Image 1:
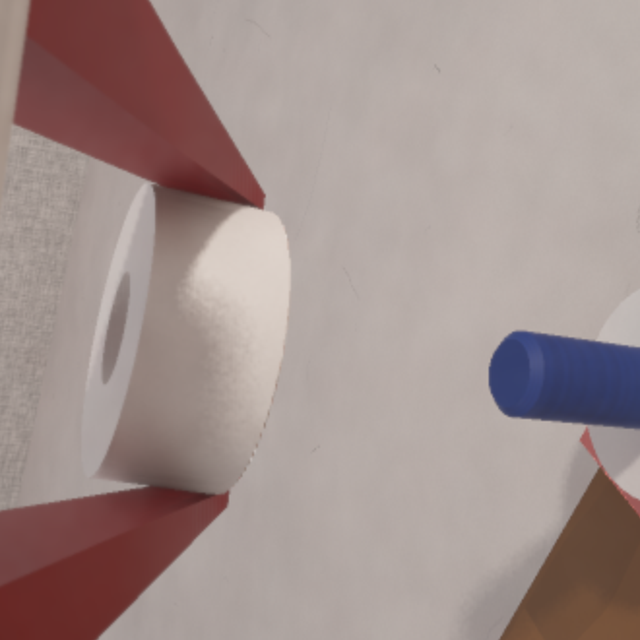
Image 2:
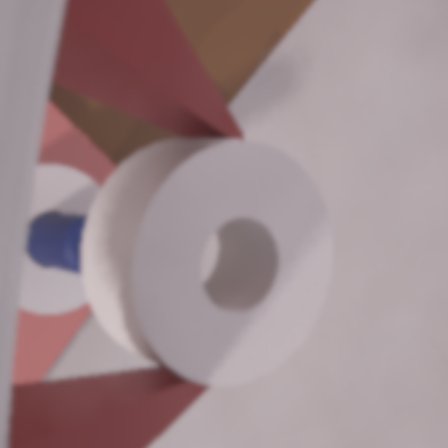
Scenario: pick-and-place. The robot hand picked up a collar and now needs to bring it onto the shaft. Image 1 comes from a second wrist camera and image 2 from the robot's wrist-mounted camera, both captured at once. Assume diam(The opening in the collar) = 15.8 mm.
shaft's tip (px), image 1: x=508, y=372
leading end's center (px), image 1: x=240, y=351
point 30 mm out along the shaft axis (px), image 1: x=349, y=354
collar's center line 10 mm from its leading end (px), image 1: x=172, y=338
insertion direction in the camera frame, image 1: [0.88, 0.13, 0.45]
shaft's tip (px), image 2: x=95, y=246
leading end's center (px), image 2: x=182, y=250
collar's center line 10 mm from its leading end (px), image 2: x=213, y=258
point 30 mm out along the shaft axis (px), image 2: x=148, y=253
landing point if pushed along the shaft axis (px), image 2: x=88, y=239
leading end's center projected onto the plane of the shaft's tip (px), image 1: x=514, y=382

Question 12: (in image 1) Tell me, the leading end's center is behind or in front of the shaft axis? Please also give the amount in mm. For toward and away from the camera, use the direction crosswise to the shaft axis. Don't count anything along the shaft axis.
1.9 mm in front

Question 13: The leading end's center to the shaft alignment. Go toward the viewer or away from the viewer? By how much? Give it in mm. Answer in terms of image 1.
1.9 mm away

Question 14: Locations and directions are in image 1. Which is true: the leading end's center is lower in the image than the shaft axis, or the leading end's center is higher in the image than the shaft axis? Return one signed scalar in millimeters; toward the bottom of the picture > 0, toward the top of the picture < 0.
1.4

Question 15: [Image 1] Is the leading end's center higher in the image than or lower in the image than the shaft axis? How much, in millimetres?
1.4 mm lower

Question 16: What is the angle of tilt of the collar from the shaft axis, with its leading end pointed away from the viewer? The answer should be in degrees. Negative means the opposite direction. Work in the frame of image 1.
-6

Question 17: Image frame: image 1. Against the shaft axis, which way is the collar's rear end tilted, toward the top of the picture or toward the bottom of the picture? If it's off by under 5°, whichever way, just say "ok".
ok

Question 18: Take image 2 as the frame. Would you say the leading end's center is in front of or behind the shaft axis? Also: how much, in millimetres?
1.9 mm in front
